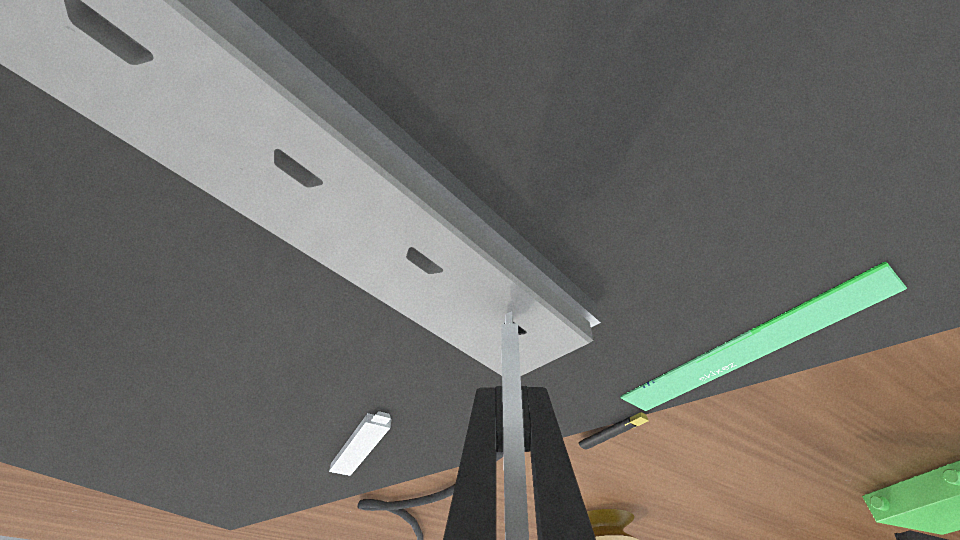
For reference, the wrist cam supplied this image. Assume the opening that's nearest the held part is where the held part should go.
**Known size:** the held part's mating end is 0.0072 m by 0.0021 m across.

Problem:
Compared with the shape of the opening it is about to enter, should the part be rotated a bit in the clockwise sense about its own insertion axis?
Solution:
No
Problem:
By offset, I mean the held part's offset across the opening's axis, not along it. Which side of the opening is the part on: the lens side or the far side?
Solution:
the lens side
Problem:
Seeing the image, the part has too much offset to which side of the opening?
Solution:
The left
